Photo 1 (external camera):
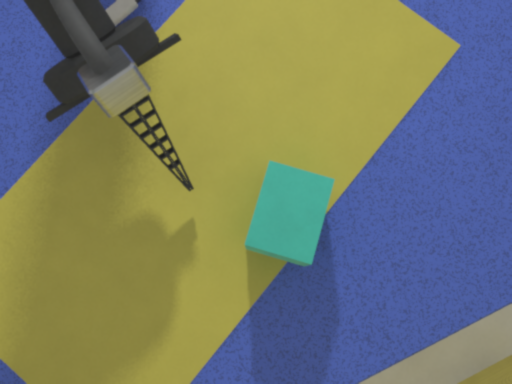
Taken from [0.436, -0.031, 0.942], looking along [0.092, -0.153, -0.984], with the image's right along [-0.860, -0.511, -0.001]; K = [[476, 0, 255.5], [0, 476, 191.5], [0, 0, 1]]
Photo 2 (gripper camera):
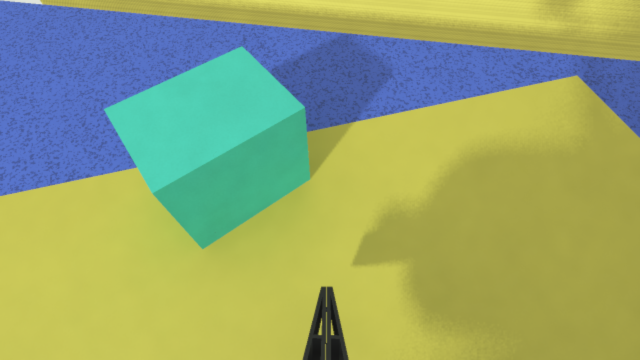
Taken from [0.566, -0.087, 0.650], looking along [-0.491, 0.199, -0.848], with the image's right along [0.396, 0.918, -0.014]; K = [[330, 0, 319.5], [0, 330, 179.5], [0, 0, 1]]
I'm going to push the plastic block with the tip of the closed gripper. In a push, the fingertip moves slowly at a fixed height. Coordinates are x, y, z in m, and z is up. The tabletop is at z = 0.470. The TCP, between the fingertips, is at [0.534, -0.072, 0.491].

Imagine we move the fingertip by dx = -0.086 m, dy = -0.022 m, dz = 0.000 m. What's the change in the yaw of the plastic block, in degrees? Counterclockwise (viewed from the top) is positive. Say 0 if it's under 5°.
0
